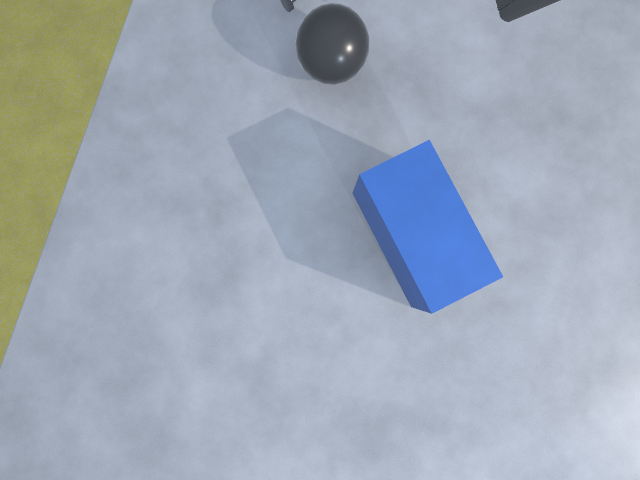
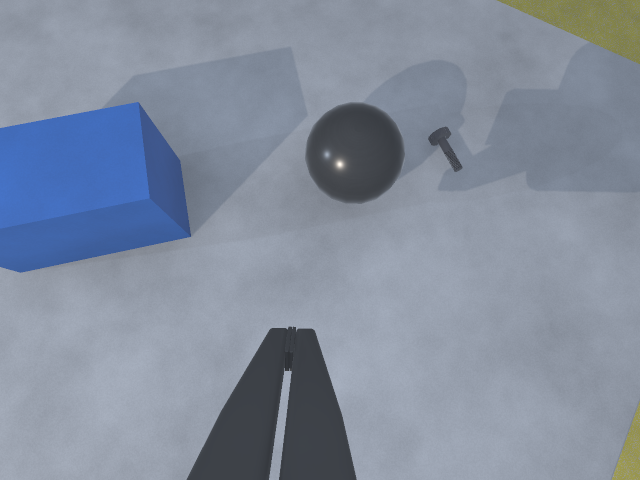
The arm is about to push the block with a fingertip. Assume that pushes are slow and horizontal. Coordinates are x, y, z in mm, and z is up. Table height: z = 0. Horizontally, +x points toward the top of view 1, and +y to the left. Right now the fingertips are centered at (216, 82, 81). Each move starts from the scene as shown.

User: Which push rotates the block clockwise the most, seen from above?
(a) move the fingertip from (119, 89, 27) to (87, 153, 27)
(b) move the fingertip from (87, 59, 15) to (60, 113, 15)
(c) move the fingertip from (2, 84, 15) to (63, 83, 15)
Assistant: (b)
